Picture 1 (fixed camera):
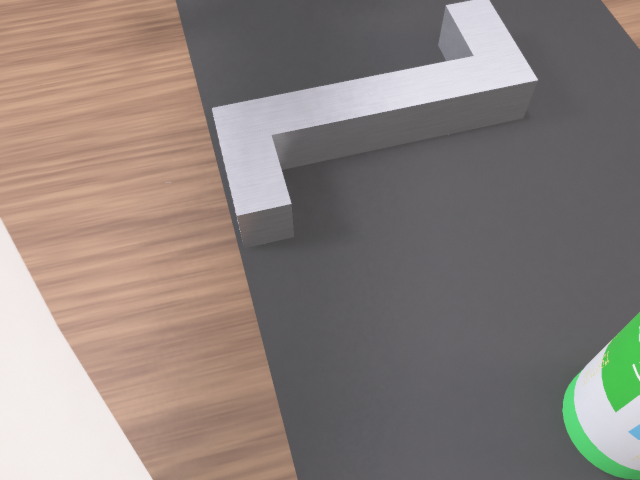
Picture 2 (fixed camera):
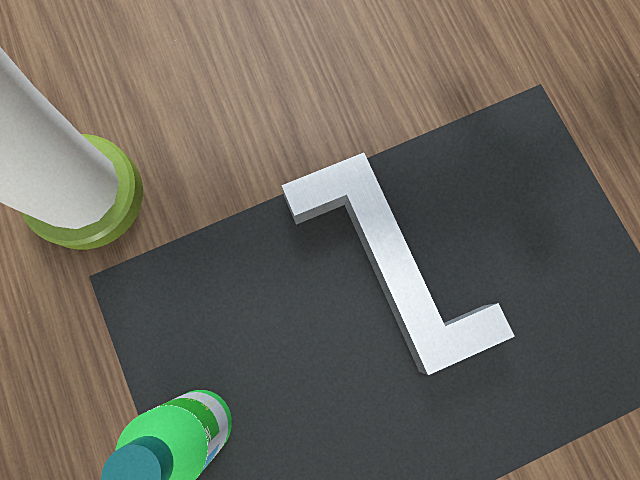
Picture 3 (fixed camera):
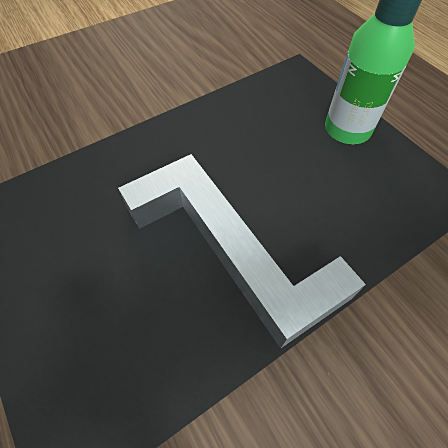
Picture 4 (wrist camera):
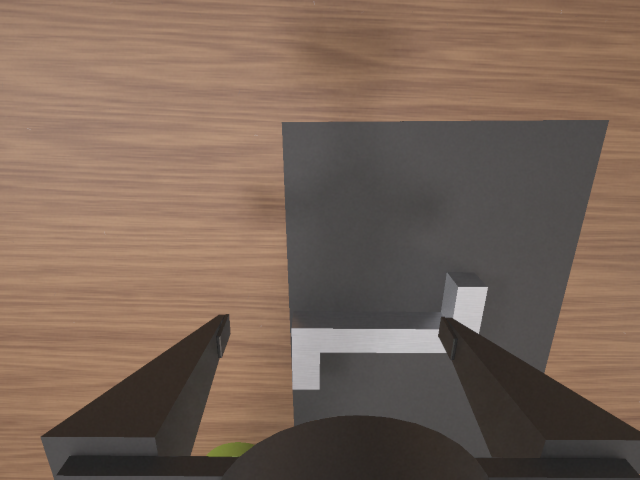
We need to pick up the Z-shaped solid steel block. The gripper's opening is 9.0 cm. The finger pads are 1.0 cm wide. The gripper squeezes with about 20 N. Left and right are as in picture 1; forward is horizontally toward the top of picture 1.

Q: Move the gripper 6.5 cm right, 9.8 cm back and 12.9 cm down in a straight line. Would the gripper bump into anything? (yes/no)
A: no
